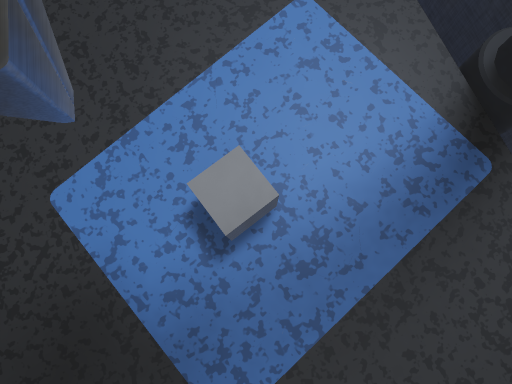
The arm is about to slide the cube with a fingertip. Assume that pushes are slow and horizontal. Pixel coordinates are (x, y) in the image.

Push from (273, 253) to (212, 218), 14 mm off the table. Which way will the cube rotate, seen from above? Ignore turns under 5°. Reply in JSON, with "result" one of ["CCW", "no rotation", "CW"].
{"result": "CW"}
